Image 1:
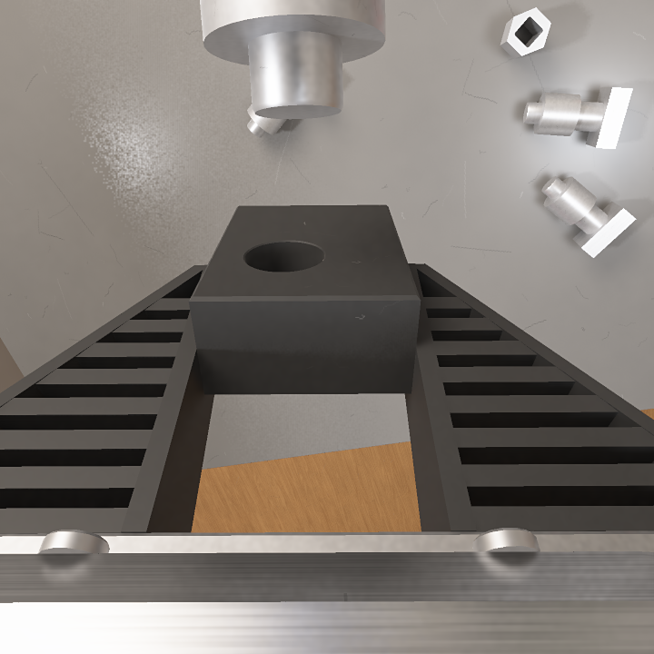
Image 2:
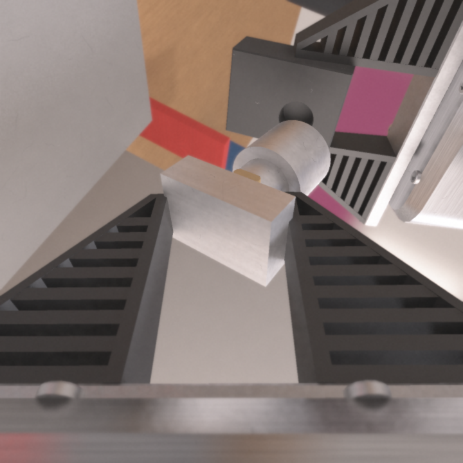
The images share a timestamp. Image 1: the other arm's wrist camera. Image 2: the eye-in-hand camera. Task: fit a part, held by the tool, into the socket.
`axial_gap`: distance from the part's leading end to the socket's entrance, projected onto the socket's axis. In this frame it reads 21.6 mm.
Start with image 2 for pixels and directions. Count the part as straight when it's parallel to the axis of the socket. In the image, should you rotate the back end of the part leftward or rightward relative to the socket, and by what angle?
Rightward, 15°
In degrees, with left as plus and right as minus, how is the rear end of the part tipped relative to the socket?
+15°
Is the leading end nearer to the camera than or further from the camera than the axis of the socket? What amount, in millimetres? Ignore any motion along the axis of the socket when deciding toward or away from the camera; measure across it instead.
Nearer, 4.5 mm
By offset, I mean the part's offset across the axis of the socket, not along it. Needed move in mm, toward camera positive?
-4.5 mm
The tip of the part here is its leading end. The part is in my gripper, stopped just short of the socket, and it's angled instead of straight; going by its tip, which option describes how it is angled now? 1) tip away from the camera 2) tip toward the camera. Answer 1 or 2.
2
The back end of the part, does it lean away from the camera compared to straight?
Yes
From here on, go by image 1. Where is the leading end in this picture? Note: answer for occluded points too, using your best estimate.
[298, 112]
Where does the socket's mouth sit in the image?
[284, 255]
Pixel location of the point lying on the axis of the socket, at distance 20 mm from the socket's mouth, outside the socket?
[277, 117]
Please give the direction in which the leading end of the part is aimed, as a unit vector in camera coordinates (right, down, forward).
[0.03, 0.97, 0.26]
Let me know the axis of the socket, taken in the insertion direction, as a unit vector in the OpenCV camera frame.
[0.01, 0.86, 0.51]
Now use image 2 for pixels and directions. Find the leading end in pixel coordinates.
[307, 144]
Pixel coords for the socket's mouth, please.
[295, 119]
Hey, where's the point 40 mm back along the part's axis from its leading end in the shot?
[232, 213]
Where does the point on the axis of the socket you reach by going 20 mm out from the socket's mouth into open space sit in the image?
[282, 145]
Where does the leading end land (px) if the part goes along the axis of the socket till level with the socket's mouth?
[319, 115]
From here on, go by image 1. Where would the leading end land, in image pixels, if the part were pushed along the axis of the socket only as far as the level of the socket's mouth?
[303, 275]
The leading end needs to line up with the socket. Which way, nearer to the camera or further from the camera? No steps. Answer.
Further
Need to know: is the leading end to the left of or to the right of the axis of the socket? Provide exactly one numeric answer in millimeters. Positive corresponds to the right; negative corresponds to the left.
2.7
